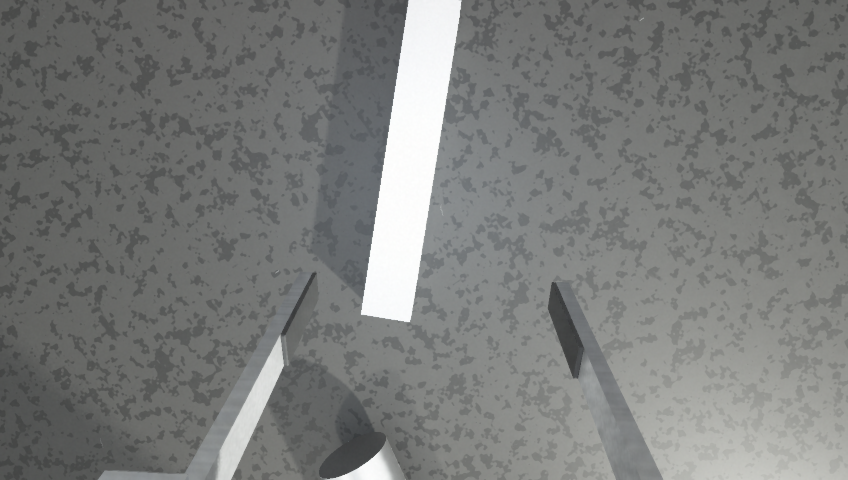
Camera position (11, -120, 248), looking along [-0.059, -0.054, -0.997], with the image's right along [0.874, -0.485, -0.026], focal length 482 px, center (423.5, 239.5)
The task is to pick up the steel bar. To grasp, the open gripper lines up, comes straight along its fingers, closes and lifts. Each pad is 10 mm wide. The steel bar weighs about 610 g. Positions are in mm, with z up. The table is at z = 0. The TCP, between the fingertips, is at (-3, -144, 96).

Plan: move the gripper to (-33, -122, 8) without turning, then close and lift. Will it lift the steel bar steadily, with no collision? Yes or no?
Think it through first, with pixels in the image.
Open fingertips: (287, 246) and (434, 251)
Their height above the table: 8 mm
Way in: clear.
The fingers overlap it by 16 mm from their tips.
Width at the pads: 27 mm
Once gripped, the pads press on it about 15° from head-on.
Weight: about 610 g
Center of mass: (411, 163)
That's more twist than the pads can resist.
Answer: No
